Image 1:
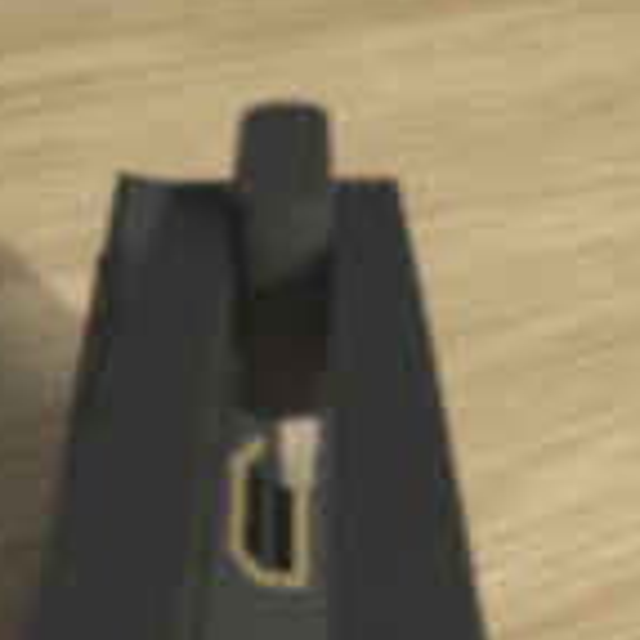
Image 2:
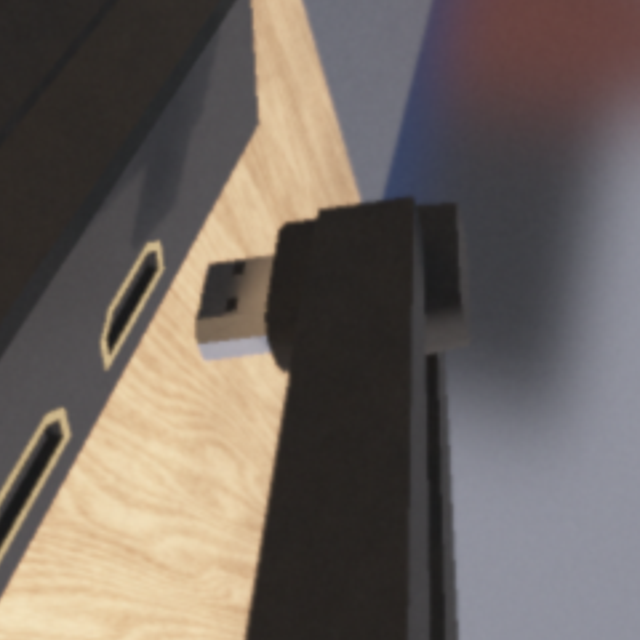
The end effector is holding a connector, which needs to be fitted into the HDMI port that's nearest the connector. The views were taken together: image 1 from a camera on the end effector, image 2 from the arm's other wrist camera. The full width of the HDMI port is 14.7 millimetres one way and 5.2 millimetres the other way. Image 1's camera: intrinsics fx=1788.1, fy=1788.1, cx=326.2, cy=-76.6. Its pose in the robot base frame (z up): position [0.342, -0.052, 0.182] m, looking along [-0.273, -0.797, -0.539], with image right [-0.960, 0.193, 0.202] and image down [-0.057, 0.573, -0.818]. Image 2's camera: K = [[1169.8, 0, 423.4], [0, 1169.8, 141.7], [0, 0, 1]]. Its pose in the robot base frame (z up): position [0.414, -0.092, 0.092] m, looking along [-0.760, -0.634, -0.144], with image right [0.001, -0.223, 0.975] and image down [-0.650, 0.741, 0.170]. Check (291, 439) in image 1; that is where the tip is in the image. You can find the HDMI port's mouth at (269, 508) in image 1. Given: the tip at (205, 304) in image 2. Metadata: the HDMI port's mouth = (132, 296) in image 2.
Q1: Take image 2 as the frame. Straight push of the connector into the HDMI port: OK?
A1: Not yet. Swing the connector's tail end 18° down in the image, pivoting on its tip. Roll it 3° counterclockwise, as seen from its tail end. Move the connector 1 mm down in the image and 1 mm toward the camera. Then slide it straight in.
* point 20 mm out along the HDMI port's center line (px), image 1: (310, 366)
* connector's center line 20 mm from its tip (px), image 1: (285, 255)
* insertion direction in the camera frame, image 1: [-0.20, 0.82, 0.54]
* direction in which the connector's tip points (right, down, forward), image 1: [0.02, 0.94, 0.35]
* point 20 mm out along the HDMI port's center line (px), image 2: (295, 329)
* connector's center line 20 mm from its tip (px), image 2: (372, 283)
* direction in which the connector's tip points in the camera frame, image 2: [-0.99, 0.14, 0.10]
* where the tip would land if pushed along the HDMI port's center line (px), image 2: (137, 291)
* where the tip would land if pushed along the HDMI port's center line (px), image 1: (274, 498)
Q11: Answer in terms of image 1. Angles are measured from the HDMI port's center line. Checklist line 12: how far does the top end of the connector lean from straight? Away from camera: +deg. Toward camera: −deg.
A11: 10°
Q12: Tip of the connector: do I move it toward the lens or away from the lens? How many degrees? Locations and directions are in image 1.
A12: Away from the lens, 10°
